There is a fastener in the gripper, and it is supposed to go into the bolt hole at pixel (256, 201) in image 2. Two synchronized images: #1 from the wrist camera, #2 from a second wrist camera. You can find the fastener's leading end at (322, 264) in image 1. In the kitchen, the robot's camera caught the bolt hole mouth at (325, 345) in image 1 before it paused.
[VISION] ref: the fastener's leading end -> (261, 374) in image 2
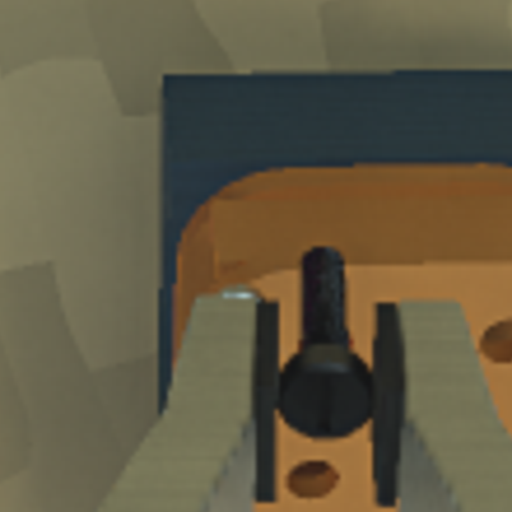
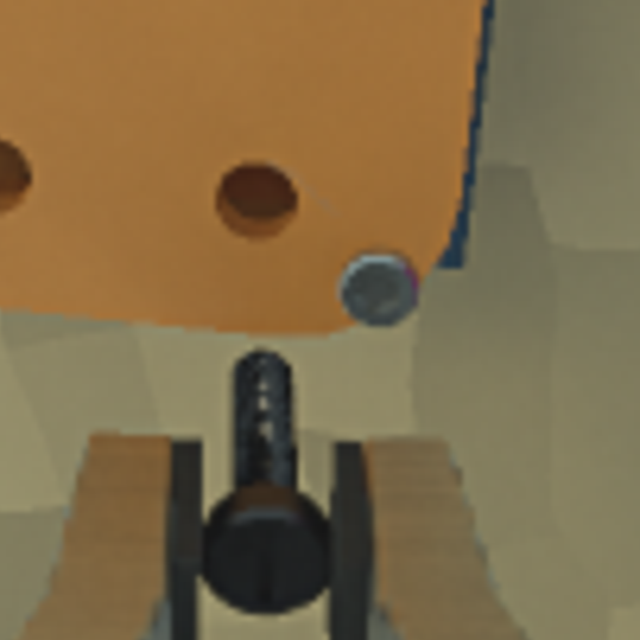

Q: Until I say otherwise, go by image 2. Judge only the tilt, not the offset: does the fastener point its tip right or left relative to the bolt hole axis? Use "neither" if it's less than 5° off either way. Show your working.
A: Tip at (261, 374)
20 mm back along its center line: (265, 519)
If it were straight, that would be at (234, 495)
The difference has a component of 36.7 px right
At about 13.78 px/mm, that's 36.7 / 13.78 = 2.7 mm
Its back end leans asin(2.7 / 20) = 8° that way, so its tip points left
Answer: Left

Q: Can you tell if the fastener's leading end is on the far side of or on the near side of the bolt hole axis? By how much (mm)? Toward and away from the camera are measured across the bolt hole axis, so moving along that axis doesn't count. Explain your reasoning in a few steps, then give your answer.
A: Image 2: tip at (261, 374), bolt hole at (256, 201)
Image 1: tip at (322, 264), bolt hole at (325, 345)
Let g be the gap along the axis, d the offset away from image 2's camera, and s the offset to the right in image 2
s ≈ 3.7 mm
In image 2 it looks 13.0 mm out along the axis: 0.39 g + 0.92 d - 0.02 s = 13.0
In image 1 it looks -8.8 mm out along the axis: 0.65 g - 0.71 d - 0.28 s = -8.8
Solving: g = 2.4 mm, d = 13.2 mm
Answer: 13.2 mm to the far side

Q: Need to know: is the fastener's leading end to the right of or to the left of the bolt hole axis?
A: Right

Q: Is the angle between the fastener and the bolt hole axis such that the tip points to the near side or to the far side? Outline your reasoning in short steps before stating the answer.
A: Tip at (261, 374)
20 mm back along its center line: (265, 519)
If it were straight, that would be at (234, 495)
The difference has a component of 16.6 px to the far side
At about 12.04 px/mm, that's 16.6 / 12.04 = 1.4 mm
Its back end leans asin(1.4 / 20) = 4° that way, so its tip points to the near side
Answer: Near side
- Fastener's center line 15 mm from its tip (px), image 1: (324, 341)
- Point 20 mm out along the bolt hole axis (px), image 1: (349, 465)
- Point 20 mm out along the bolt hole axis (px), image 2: (227, 308)
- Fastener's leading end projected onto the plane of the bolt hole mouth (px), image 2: (265, 361)
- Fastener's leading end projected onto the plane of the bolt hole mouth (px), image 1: (319, 250)
